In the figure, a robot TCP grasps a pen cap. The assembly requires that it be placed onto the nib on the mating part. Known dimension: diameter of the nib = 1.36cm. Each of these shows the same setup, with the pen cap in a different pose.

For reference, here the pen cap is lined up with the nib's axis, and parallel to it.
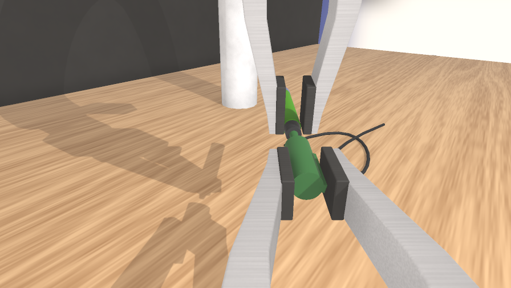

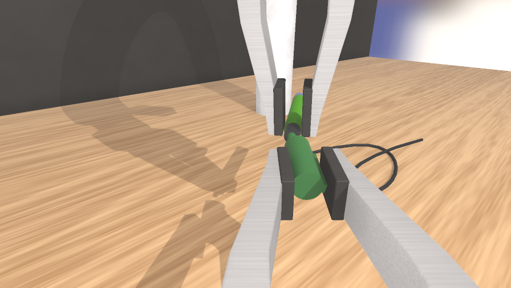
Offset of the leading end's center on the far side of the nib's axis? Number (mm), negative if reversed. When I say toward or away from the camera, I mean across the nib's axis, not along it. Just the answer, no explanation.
-1.7
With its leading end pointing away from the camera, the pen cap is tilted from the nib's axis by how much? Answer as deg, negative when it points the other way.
-1.1
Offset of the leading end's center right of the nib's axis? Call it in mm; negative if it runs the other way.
5.2
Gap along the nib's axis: 12.6 mm

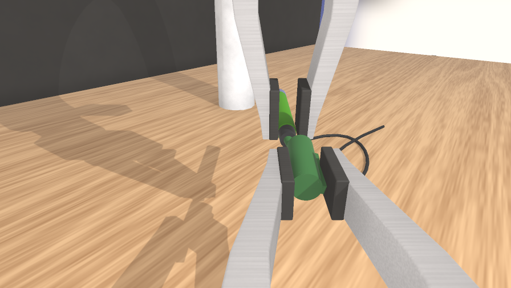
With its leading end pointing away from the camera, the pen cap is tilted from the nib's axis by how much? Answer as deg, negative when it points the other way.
-0.7
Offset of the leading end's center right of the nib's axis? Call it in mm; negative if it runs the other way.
7.0
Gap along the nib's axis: 0.7 mm

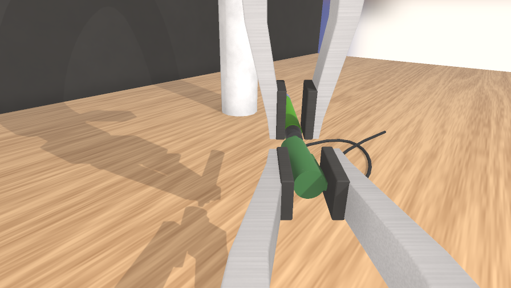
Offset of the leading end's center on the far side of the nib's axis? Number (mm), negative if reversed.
-1.0
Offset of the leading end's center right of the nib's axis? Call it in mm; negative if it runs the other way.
-2.7
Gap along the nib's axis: 6.3 mm

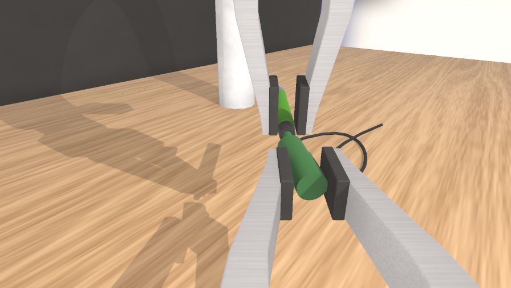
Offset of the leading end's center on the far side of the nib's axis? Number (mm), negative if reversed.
0.4
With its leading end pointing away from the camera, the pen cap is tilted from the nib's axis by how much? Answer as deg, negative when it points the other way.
-3.5
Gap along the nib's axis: 8.9 mm
